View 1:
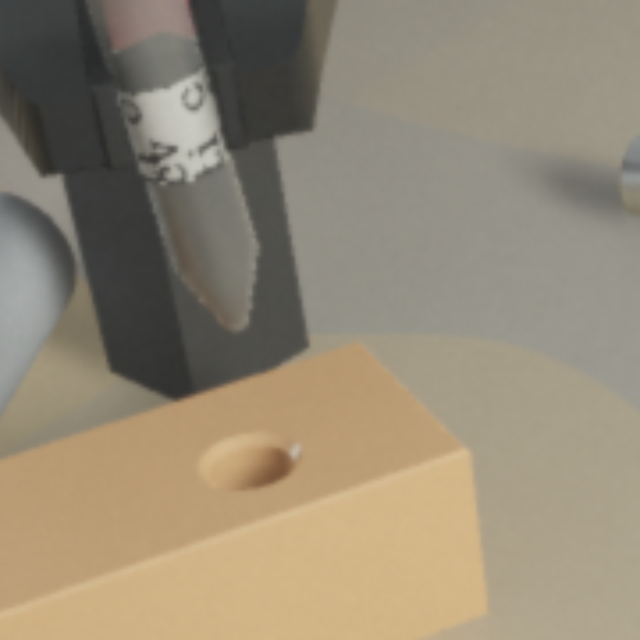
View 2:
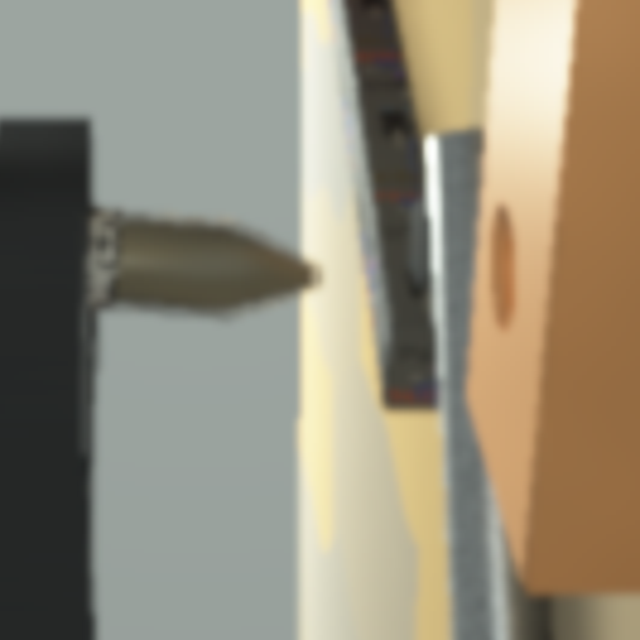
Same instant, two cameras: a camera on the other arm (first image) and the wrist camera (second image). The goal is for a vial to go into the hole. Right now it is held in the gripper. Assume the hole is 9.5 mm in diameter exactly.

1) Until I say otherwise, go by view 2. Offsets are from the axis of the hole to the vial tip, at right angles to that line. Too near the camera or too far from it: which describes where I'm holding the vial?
Too far from it.
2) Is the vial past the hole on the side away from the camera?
Yes
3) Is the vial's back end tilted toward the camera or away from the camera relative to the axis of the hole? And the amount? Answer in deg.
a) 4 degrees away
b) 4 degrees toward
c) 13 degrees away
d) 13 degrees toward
b
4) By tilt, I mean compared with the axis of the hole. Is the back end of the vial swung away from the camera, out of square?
No
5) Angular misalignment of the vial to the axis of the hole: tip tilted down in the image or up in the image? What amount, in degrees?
4 degrees down
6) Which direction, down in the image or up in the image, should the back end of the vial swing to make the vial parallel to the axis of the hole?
down
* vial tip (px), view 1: (237, 326)
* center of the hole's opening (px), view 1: (249, 460)
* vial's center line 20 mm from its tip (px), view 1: (180, 145)
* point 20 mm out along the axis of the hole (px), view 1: (216, 293)
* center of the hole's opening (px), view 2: (502, 267)
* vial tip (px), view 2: (320, 277)
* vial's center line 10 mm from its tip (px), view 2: (209, 267)
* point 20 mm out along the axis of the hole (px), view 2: (277, 265)
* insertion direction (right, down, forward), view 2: [1.00, 0.01, 0.01]
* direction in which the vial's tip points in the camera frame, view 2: [0.99, 0.10, 0.07]
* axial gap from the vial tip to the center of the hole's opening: 16 mm
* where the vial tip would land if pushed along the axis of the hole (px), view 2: (500, 278)
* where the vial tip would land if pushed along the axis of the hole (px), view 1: (263, 458)
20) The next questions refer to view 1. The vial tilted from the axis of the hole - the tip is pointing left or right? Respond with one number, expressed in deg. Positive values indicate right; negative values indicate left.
6
